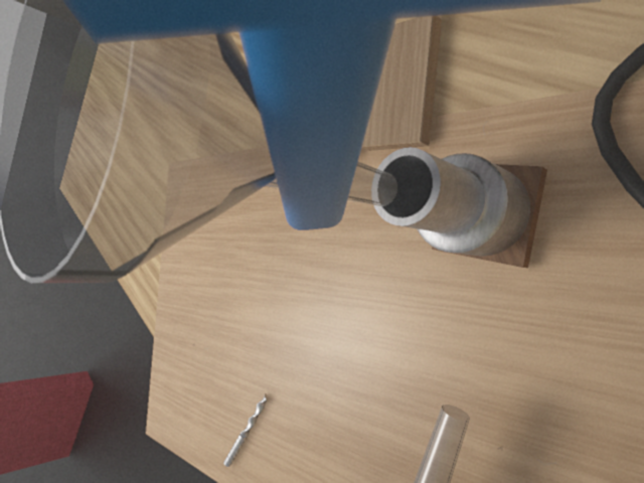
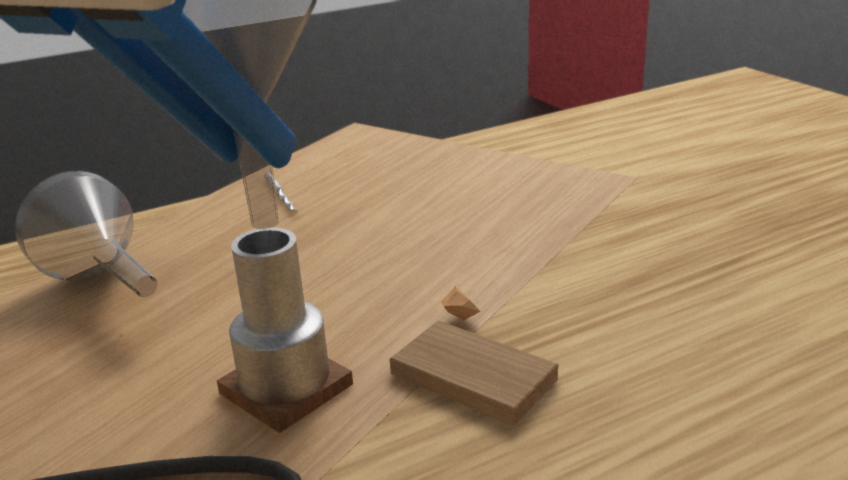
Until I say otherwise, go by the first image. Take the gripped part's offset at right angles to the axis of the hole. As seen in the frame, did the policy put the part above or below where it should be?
Below
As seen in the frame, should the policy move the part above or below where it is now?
Above
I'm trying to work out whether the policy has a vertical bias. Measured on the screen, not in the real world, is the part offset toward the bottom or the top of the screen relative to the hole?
Bottom
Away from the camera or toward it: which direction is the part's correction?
Toward the camera.
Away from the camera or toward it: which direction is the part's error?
Away from the camera.
